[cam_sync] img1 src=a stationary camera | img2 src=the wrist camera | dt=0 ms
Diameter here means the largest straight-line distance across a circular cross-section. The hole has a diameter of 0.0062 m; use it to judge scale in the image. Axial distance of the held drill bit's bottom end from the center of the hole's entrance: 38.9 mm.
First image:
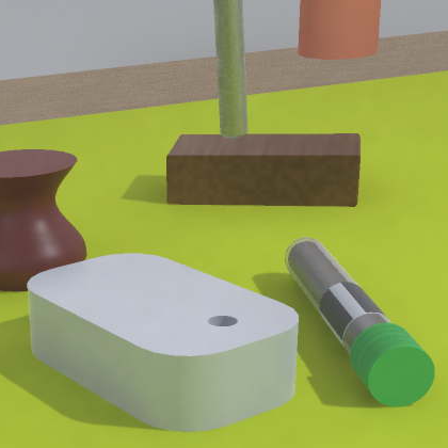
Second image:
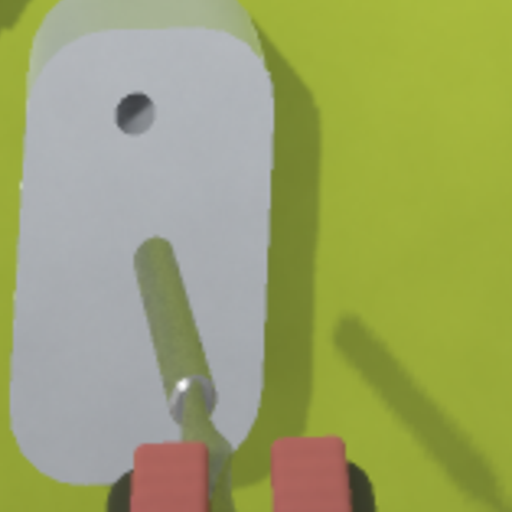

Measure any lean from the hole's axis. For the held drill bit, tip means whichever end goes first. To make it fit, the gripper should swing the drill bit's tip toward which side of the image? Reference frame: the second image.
Right

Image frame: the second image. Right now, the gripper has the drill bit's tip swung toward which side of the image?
Left

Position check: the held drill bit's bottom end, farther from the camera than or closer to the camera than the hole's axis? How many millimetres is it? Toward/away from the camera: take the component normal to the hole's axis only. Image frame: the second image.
2.6 mm closer

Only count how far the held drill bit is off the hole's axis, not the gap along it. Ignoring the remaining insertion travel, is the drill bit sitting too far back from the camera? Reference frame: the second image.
No.

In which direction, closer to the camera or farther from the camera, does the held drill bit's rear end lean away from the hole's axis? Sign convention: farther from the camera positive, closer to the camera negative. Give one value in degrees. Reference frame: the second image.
-0.3
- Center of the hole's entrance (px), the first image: (222, 321)
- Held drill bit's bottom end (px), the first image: (234, 134)
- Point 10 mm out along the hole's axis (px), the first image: (223, 275)
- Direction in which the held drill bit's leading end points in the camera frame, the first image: [0.14, 0.87, 0.48]
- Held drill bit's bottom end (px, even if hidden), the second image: (153, 256)
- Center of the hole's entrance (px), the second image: (135, 114)
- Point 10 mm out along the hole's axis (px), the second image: (139, 150)
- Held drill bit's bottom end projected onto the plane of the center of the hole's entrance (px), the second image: (136, 96)
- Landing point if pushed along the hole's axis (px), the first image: (230, 324)

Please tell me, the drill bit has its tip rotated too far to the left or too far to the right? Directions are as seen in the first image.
Too far to the right.

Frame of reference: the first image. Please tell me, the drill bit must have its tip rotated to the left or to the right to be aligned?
To the left.
